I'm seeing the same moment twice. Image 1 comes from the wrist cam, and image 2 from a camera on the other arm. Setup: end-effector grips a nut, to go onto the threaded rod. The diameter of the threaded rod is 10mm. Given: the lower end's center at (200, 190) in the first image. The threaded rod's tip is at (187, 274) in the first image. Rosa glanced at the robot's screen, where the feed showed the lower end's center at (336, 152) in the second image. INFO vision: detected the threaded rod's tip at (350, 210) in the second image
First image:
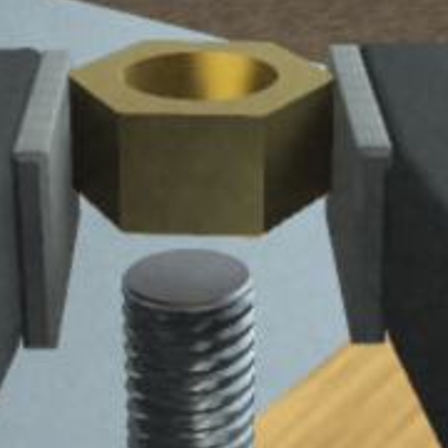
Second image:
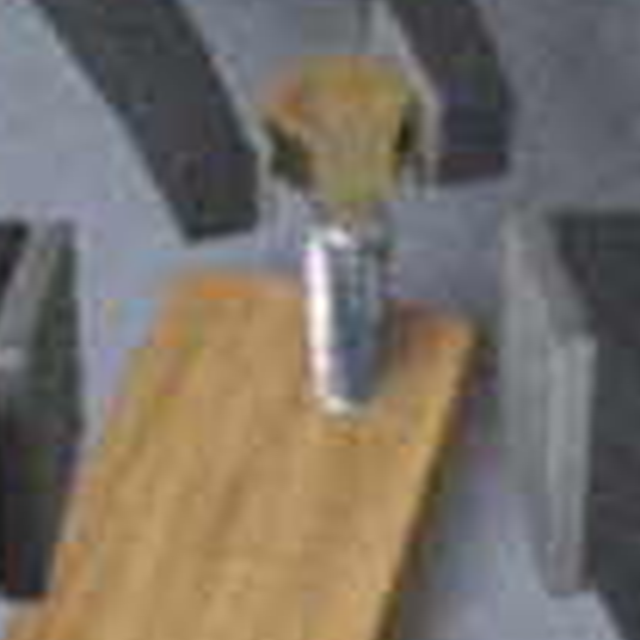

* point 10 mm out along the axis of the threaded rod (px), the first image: (185, 146)
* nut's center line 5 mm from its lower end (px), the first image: (200, 123)
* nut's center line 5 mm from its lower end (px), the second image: (336, 121)
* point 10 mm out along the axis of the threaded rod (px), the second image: (351, 149)
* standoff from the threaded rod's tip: 7.6 mm
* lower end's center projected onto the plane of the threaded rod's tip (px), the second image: (335, 199)
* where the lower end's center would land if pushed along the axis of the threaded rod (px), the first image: (201, 289)
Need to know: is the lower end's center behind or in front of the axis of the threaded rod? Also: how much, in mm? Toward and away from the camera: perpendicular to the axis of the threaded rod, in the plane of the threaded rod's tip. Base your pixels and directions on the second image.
behind, 1.9 mm
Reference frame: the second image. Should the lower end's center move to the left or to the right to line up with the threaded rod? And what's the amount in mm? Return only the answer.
right, 1.8 mm
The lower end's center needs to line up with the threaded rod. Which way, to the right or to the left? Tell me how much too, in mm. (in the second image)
right, 1.8 mm
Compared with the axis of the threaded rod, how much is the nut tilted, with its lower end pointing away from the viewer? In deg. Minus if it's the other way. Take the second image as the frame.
0
